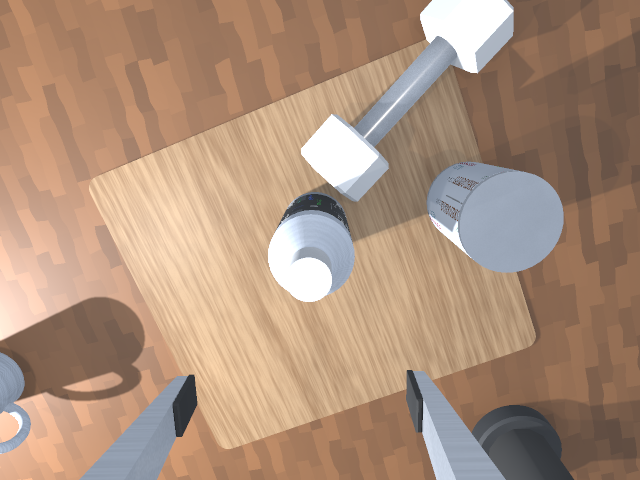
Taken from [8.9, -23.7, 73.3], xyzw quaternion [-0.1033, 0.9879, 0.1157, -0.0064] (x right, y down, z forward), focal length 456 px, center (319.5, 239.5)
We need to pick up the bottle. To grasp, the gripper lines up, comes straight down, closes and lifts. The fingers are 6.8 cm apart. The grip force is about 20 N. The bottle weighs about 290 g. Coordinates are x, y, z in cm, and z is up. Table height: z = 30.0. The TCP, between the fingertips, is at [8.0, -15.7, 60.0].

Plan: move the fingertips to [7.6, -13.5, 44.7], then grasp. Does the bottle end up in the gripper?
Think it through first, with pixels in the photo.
Open fingertips: [260, 292] and [362, 290]
Their height above the table: 14.7 cm
Way in: clear.
The fingers overlap it by 2.6 cm from their tips.
They meet a corner or a slope.
That's too steep for friction to hold.
Answer: No

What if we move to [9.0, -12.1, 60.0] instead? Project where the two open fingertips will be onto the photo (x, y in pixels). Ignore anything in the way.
[151, 476] and [349, 473]

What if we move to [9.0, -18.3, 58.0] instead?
[194, 287] and [386, 282]
